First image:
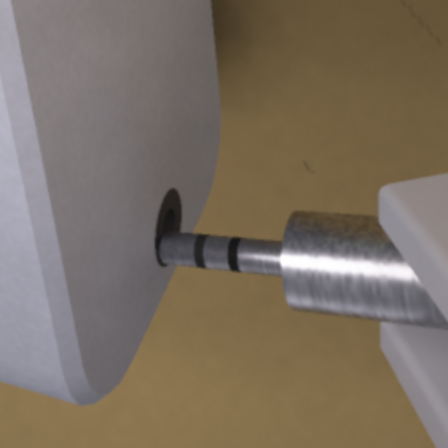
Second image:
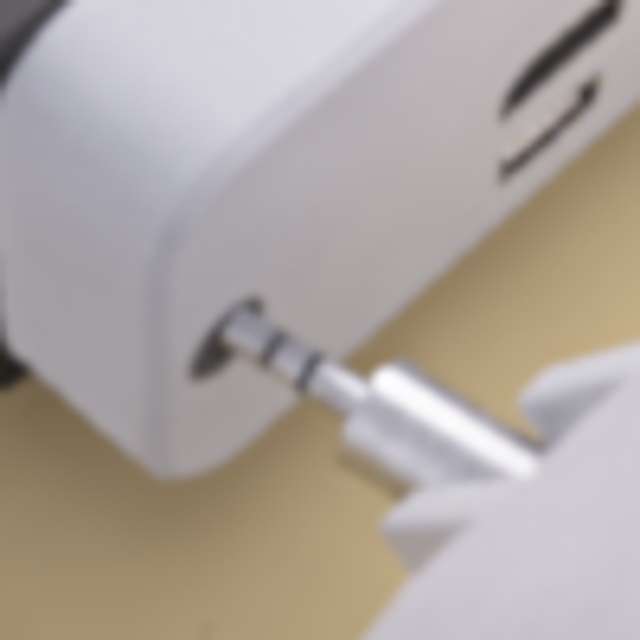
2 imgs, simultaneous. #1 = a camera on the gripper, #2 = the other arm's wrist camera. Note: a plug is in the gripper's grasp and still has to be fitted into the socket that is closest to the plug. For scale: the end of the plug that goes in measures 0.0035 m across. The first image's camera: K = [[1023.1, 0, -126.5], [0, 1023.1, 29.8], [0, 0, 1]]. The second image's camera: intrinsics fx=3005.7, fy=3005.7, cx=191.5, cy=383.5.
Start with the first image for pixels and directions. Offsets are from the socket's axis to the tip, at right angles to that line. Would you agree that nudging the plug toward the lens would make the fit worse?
Yes
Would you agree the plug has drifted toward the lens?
Yes
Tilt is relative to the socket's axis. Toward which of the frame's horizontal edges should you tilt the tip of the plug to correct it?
Toward the top edge
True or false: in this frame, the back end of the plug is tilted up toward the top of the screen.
True
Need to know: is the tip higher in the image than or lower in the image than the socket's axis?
lower
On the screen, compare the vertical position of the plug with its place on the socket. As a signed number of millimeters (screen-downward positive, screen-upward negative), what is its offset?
+2.2 mm
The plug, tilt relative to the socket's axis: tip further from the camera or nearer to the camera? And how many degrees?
6° further
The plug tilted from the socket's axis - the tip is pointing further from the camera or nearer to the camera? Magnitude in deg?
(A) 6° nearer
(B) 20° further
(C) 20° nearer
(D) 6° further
D
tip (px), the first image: (162, 247)
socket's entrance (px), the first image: (168, 227)
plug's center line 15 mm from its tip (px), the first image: (307, 261)
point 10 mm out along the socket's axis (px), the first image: (262, 245)
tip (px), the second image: (229, 322)
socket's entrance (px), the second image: (226, 339)
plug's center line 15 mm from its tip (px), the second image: (383, 419)
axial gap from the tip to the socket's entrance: 0.3 mm
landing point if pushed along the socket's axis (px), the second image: (226, 319)
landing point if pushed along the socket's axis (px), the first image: (159, 246)
